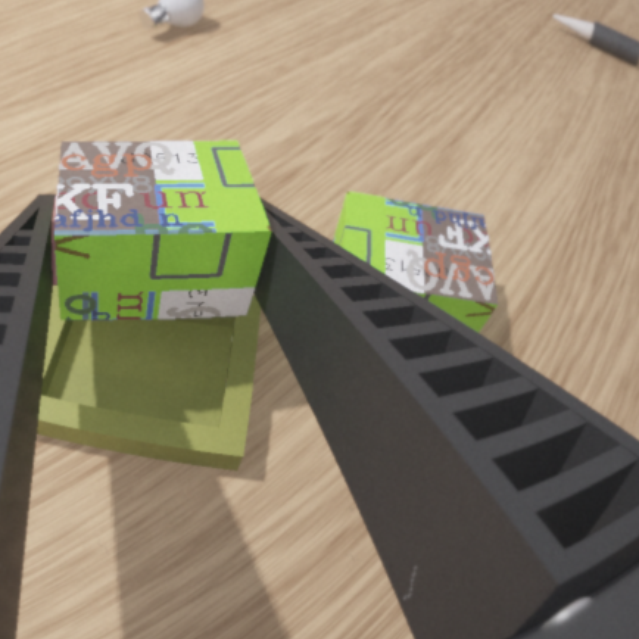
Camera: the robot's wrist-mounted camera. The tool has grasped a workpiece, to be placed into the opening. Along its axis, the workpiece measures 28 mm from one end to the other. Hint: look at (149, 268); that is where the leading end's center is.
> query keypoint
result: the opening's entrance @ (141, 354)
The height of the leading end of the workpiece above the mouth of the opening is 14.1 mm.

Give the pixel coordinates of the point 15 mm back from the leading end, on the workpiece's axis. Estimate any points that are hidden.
(153, 225)
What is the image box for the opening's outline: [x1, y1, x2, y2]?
[37, 290, 235, 427]
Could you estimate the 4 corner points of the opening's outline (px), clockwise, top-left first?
(75, 290), (235, 313), (219, 427), (37, 394)
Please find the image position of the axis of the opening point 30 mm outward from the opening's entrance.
(136, 284)
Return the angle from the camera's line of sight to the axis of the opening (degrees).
30
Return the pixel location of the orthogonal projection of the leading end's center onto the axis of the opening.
(139, 325)
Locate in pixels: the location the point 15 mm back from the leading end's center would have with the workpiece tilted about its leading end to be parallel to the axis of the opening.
(147, 228)
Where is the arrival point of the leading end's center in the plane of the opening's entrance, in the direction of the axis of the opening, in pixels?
(150, 300)
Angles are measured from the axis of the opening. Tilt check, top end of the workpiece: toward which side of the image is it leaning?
Right
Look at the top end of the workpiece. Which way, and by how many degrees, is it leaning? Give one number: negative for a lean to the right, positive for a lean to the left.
-6°
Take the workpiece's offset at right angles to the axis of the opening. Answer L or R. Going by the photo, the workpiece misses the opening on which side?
R
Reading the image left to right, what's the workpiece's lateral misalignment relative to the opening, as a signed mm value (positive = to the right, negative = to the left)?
+3.2 mm
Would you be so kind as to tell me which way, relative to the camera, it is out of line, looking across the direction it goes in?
Away from the camera
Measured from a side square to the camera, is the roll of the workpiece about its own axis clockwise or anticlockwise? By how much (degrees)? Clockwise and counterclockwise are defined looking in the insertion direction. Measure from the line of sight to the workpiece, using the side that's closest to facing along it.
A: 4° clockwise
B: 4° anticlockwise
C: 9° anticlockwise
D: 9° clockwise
C
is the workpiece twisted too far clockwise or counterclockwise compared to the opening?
counterclockwise
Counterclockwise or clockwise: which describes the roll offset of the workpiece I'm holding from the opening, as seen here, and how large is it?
Counterclockwise, 16°.
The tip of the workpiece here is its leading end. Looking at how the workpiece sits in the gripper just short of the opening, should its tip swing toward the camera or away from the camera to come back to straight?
Its tip should swing 4° away from the camera.
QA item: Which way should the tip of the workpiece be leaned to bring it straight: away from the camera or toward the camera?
The tip should be leaned 4° away from the camera.
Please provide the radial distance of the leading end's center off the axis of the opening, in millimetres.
17.3
